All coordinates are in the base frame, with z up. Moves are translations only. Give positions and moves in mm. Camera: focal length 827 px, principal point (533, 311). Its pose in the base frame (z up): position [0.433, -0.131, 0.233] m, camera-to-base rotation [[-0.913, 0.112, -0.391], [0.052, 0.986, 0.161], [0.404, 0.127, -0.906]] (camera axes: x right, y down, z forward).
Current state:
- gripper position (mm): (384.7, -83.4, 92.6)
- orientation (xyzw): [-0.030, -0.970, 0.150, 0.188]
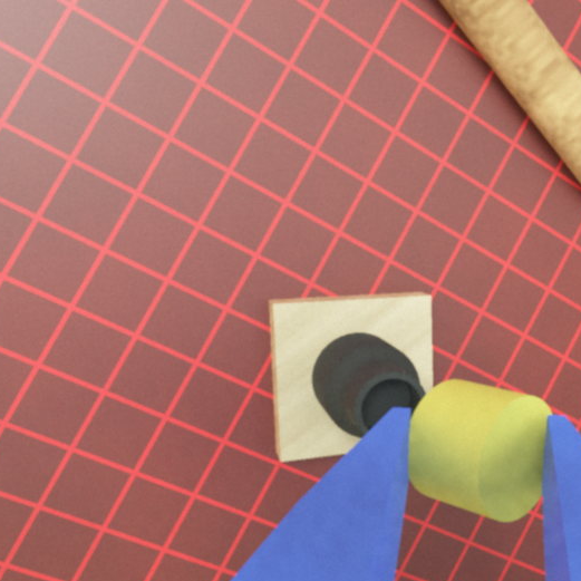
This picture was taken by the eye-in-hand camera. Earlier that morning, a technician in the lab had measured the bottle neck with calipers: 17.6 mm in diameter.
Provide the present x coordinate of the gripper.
384.7 mm
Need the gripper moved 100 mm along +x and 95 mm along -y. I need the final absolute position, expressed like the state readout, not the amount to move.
(484.7, -178.4, 92.6)
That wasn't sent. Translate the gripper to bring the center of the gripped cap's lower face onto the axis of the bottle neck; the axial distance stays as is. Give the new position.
(386.2, -80.5, 92.6)
